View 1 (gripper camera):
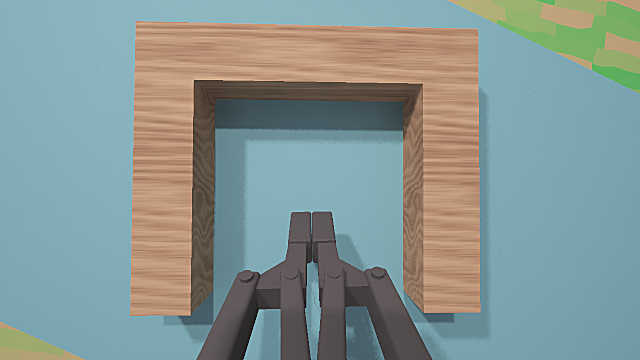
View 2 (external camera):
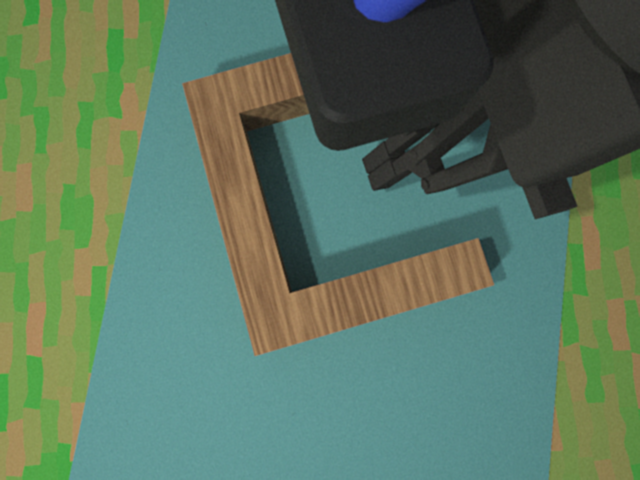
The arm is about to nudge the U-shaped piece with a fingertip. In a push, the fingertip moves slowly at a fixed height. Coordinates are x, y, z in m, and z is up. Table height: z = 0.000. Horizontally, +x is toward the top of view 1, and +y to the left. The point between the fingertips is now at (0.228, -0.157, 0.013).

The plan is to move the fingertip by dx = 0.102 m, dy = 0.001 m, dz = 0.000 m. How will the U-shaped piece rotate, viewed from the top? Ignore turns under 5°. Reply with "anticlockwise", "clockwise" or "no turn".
no turn

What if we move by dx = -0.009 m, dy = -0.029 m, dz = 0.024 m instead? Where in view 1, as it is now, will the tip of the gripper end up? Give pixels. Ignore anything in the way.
(383, 253)

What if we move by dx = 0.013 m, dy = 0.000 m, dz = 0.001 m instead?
(311, 195)
